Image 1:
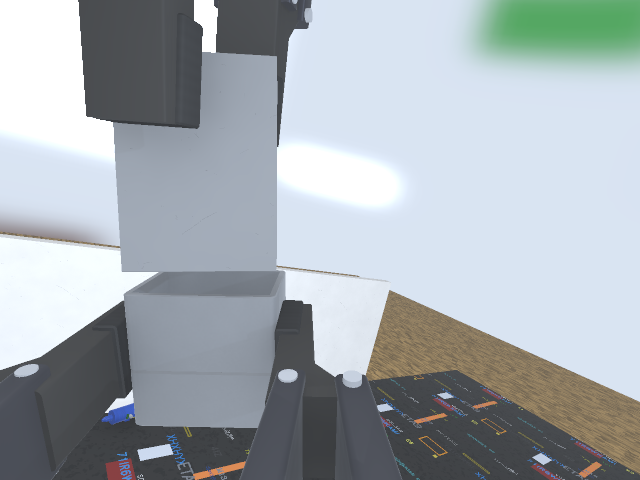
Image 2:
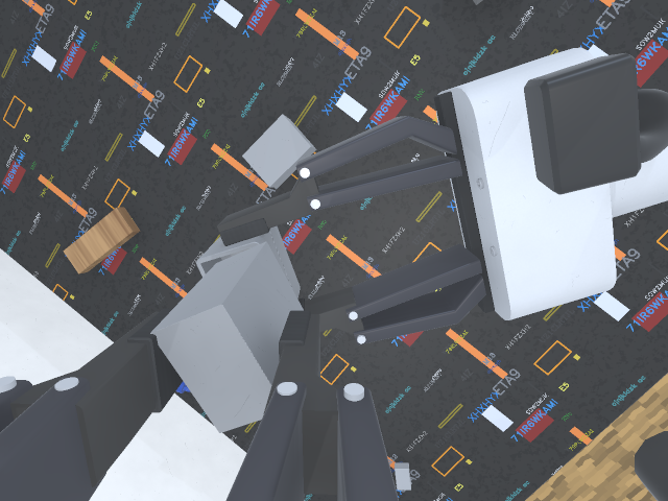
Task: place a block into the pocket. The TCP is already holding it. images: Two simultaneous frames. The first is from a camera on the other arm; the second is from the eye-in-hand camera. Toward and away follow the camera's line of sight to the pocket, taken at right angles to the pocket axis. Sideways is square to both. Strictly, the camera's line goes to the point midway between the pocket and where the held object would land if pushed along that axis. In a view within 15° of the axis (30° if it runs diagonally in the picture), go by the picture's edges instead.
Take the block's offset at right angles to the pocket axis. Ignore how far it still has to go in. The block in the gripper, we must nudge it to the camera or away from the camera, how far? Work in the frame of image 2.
Away from the camera, 10.7 mm.

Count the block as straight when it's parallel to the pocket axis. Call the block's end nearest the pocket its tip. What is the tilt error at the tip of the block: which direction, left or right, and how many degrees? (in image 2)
Right, 2°

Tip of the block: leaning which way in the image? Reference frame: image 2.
Right

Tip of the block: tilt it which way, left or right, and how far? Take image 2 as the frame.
2° to the left

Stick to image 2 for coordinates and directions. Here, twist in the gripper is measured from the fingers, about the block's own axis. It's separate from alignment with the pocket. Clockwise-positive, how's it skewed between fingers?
-25°

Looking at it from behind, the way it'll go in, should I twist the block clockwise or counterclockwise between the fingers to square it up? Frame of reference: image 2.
clockwise

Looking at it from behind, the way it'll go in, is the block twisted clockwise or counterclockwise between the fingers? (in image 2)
counterclockwise

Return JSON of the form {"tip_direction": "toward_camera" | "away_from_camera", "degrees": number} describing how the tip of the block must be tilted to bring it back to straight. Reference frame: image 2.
{"tip_direction": "away_from_camera", "degrees": 2}

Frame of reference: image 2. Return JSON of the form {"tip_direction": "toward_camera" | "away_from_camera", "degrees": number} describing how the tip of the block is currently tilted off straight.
{"tip_direction": "toward_camera", "degrees": 2}

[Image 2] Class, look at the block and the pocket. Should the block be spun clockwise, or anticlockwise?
clockwise

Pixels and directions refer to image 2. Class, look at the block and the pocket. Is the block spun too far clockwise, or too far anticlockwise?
anticlockwise

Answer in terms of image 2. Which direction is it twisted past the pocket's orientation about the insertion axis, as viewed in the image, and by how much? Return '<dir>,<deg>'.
counterclockwise,7

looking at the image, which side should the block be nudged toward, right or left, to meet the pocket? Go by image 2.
left

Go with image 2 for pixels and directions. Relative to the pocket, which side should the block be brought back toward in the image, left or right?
Left

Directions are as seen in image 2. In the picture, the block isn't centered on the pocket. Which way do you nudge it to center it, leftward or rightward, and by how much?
Leftward, 6.9 mm
